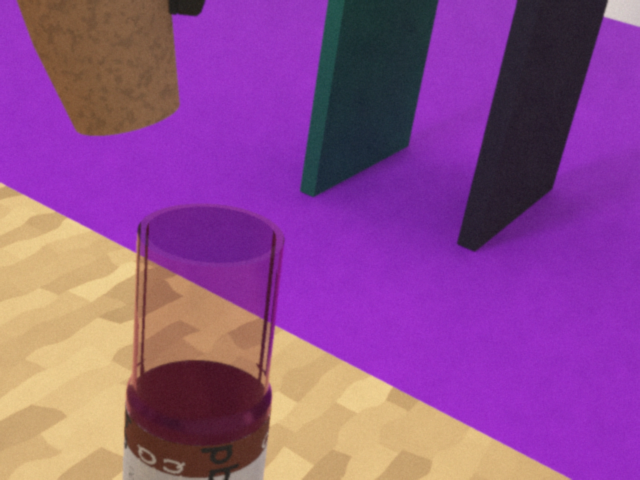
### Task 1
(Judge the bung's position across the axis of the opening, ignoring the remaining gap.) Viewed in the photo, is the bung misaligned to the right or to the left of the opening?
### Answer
Left
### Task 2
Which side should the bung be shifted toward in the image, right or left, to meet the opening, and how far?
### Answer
Right, 23 mm
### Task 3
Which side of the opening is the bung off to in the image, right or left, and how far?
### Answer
Left, 23 mm
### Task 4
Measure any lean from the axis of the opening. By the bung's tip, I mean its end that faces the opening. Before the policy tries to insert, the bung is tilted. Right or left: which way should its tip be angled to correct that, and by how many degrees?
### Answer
Left, 16.6 degrees
